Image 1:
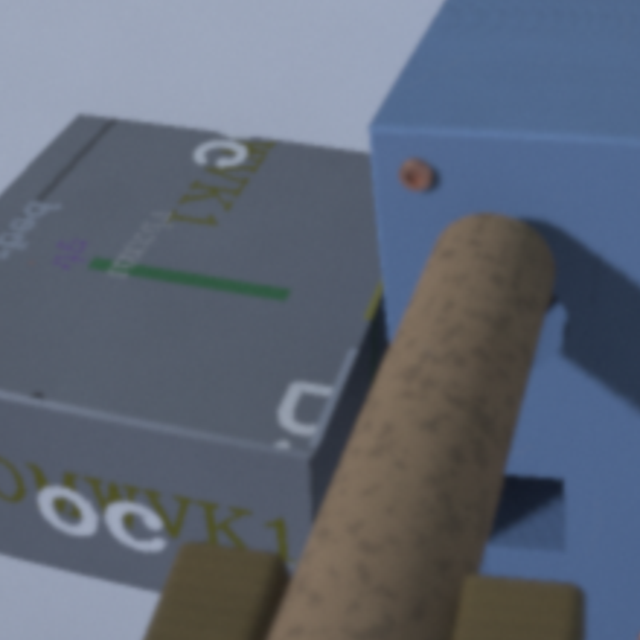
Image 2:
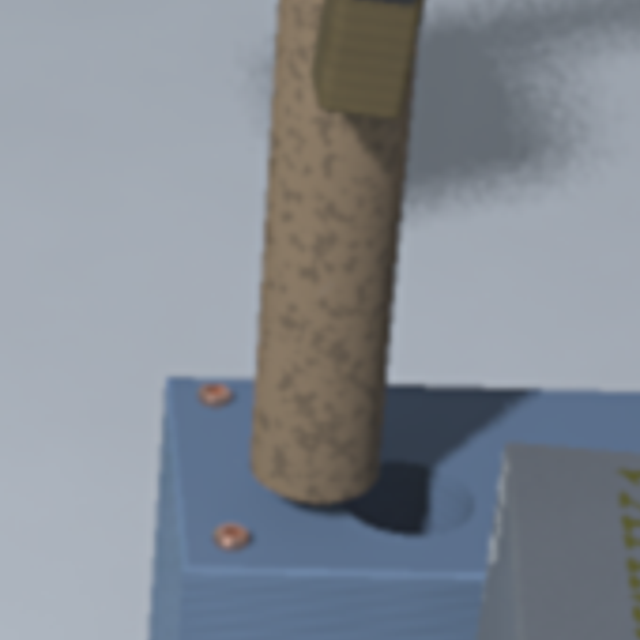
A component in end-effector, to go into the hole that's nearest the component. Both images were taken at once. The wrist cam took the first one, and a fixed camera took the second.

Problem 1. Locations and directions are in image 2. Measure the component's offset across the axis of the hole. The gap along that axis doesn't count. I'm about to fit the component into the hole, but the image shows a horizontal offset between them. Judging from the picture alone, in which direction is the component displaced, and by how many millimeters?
Left, 10.7 mm.
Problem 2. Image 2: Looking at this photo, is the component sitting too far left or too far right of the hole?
It's sitting too far left.
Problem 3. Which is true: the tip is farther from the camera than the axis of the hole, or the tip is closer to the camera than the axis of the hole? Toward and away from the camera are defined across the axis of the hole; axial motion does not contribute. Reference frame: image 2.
closer
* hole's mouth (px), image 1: [505, 324]
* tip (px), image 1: [493, 268]
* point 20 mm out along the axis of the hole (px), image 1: [477, 429]
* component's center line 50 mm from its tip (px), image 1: [384, 587]
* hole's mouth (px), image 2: [406, 498]
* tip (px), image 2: [314, 466]
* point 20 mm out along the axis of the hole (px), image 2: [425, 344]
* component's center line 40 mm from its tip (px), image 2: [339, 142]
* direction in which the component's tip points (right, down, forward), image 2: [-0.08, 0.81, 0.58]
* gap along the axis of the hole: 4.2 mm
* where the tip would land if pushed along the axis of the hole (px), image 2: [311, 497]
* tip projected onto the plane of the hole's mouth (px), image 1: [499, 248]
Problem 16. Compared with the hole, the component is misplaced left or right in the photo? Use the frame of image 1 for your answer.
Left
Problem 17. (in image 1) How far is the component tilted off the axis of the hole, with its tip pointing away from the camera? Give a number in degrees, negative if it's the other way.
1
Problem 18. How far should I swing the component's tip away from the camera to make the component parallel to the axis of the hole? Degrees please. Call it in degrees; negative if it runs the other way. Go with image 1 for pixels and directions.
-1
